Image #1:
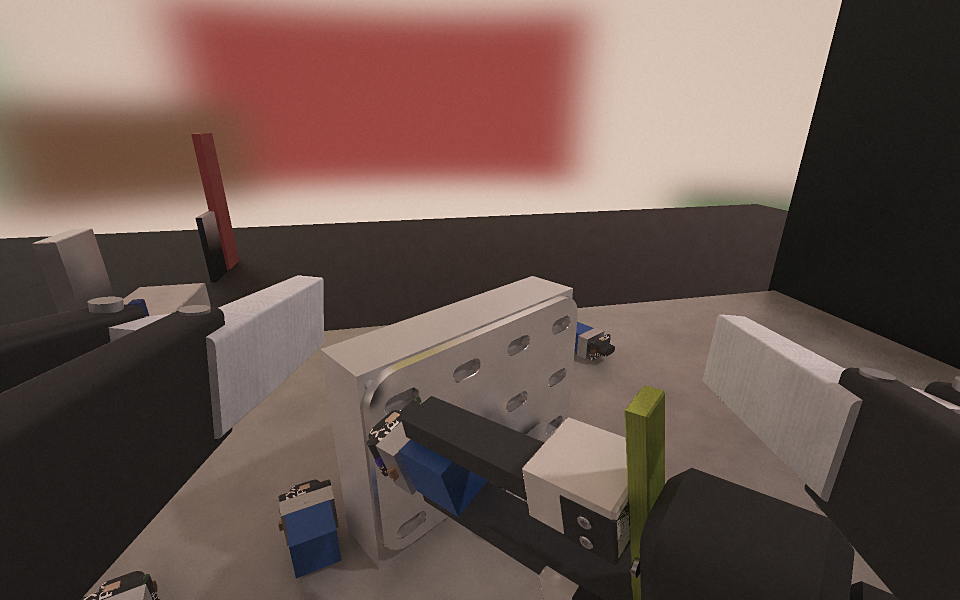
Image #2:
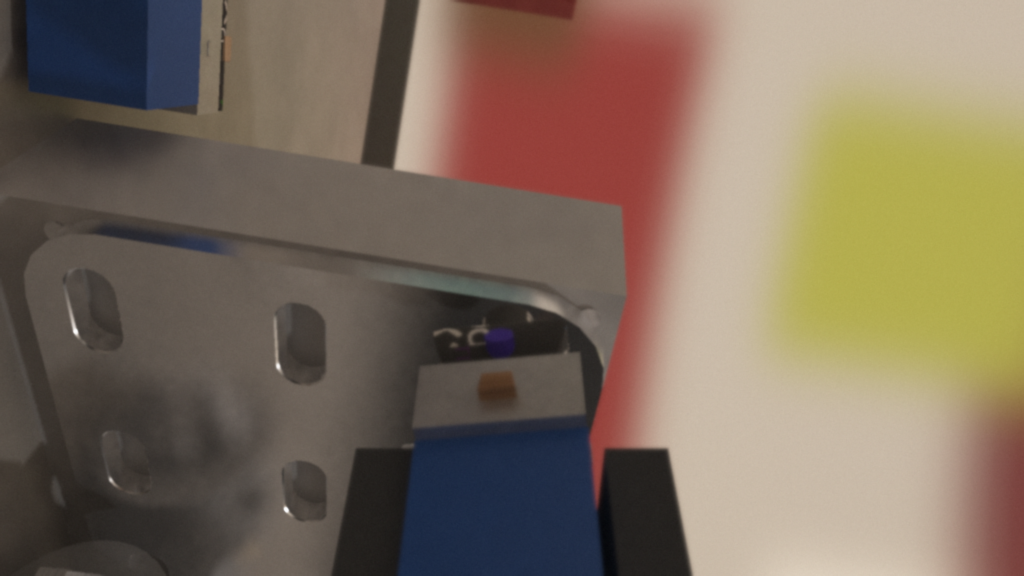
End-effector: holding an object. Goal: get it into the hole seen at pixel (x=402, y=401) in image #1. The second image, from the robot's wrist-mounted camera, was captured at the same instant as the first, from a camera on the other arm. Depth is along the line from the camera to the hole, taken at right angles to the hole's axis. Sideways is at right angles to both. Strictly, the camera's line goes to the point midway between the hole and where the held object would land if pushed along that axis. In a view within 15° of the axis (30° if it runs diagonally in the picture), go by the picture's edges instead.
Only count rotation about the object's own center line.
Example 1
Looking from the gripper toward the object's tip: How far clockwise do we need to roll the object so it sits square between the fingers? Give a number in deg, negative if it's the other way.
7
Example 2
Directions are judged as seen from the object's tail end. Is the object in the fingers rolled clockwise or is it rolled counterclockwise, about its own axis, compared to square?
Counterclockwise
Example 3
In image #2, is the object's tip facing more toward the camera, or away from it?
Away
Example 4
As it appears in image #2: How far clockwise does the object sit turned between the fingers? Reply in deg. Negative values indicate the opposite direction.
-7
